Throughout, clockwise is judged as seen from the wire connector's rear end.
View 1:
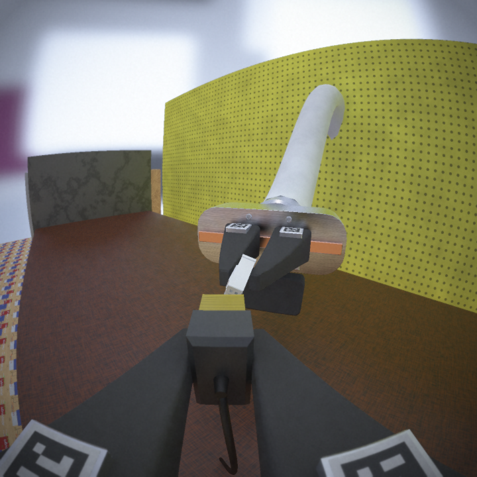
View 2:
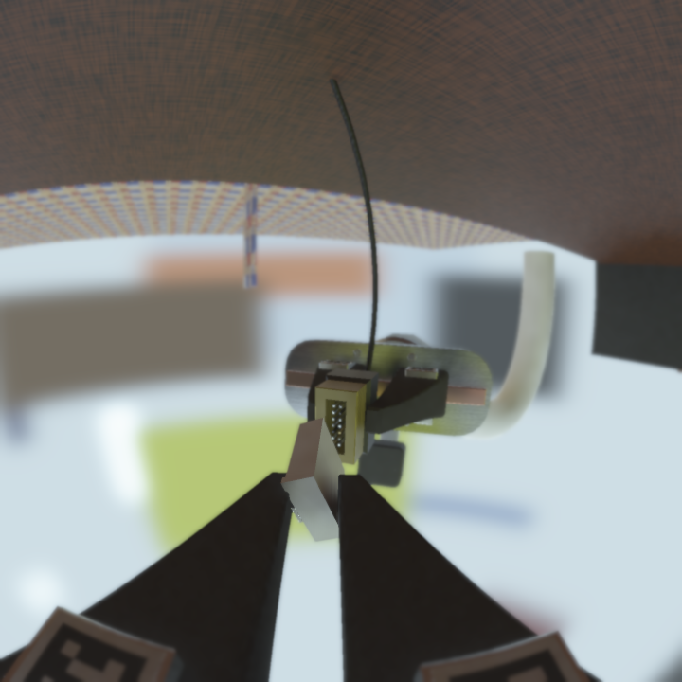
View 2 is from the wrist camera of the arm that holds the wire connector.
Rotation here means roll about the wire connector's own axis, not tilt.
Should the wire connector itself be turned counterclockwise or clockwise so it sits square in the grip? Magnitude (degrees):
Clockwise, 20°
